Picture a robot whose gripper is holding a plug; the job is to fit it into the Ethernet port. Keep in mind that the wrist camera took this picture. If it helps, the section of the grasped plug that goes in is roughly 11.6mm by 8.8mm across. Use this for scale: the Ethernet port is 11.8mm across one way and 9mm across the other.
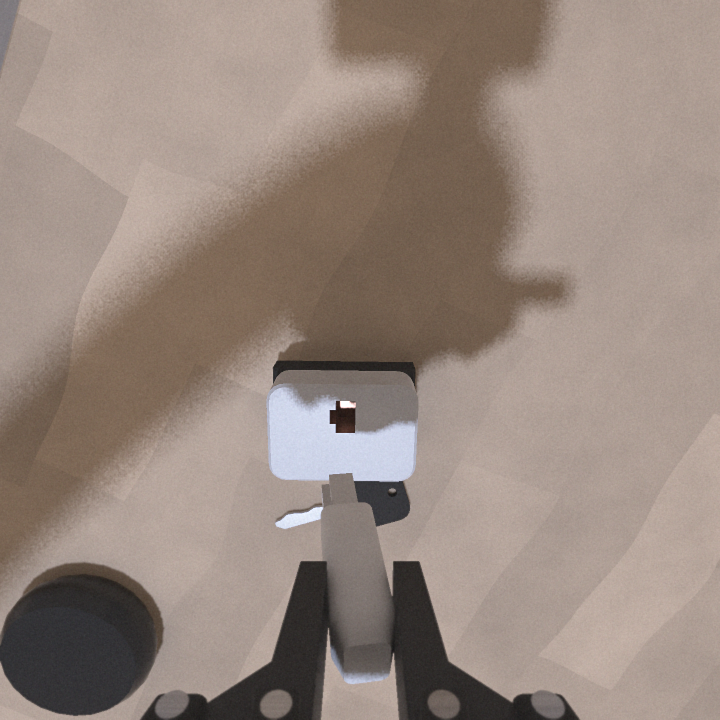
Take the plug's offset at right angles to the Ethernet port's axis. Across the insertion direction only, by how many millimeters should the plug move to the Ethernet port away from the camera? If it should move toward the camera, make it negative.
-8.5 mm
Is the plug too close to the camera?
No.
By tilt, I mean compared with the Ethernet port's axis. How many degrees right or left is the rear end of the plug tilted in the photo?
8° right.
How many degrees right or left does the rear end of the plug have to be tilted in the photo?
8° left.
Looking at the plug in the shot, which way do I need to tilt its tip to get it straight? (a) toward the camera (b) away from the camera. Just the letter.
b
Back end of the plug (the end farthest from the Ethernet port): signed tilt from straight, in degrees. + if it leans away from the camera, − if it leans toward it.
9°
